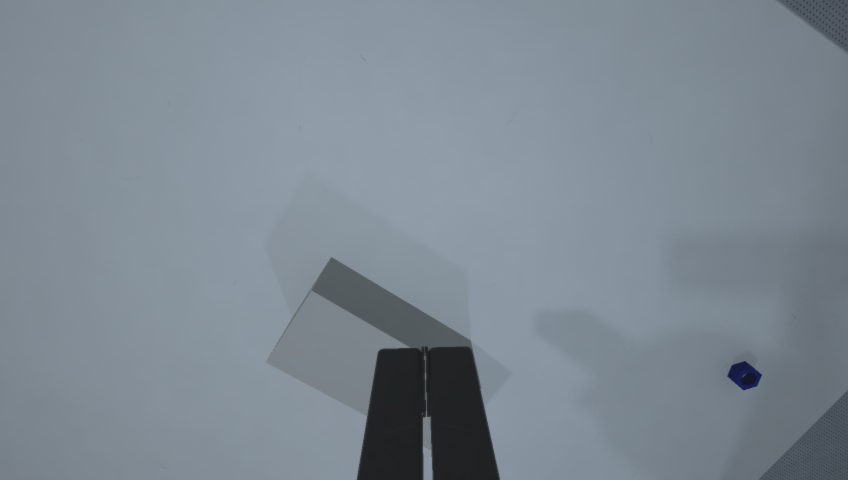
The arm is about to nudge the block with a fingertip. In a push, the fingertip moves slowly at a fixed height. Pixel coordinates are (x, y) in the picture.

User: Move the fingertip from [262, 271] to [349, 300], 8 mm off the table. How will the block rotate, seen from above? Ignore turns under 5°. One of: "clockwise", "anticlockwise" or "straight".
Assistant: clockwise
